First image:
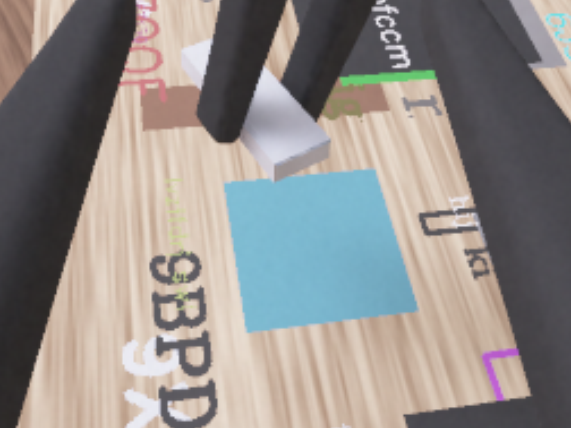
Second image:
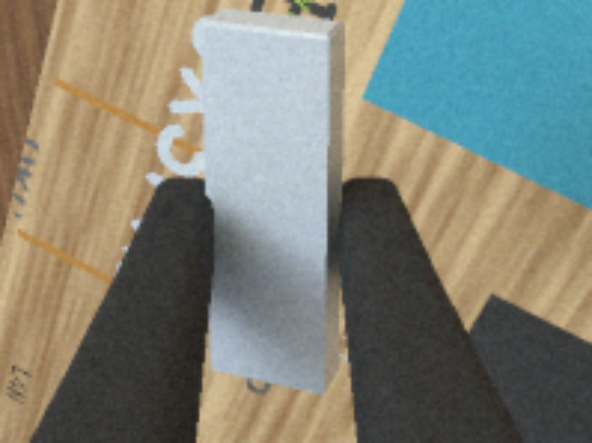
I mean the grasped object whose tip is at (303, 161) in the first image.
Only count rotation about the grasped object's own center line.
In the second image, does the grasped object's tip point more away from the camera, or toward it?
away
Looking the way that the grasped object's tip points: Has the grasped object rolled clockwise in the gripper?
yes
